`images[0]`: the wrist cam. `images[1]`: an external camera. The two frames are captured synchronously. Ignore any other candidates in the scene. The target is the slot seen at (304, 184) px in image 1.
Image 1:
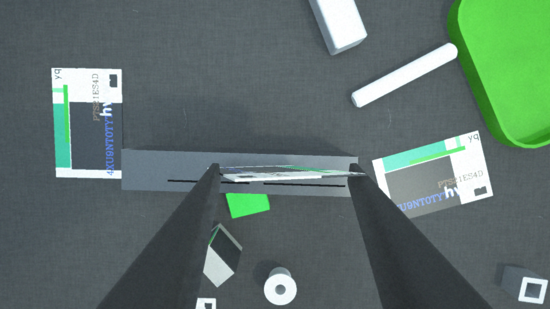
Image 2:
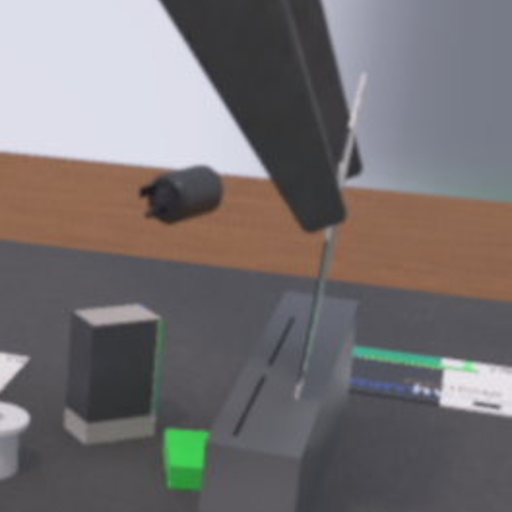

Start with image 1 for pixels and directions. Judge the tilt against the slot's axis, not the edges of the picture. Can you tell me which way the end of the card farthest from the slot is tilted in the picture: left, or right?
Right

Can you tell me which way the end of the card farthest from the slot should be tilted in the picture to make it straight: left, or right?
Left

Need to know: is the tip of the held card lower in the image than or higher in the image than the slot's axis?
higher

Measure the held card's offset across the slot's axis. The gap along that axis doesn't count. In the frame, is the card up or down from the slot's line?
It's up from the line in the frame.

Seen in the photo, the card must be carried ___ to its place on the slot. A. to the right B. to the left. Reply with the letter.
A

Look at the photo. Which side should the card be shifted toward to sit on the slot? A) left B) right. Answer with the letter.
B

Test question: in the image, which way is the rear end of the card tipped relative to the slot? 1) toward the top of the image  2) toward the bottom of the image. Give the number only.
1

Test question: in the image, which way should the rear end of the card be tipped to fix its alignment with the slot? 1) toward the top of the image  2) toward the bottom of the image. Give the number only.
2

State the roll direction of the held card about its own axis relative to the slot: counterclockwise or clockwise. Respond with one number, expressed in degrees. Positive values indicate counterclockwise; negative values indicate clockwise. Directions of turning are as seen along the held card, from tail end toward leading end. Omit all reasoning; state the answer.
2

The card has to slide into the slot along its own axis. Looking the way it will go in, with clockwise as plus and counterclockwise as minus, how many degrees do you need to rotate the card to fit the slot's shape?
+2°
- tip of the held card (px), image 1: [250, 167]
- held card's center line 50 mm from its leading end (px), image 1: [275, 171]
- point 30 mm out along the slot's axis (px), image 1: [309, 194]
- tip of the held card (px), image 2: [308, 347]
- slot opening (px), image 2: [250, 404]
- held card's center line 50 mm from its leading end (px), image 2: [333, 219]
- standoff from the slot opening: 9 mm
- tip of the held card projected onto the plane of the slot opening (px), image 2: [306, 372]
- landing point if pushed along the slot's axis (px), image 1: [251, 165]

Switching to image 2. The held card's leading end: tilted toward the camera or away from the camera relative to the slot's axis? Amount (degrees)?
away, 19 degrees

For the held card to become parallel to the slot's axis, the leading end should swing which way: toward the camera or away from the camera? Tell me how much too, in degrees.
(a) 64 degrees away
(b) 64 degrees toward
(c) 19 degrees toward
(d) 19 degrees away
c

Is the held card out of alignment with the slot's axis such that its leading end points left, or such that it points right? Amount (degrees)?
left, 3 degrees
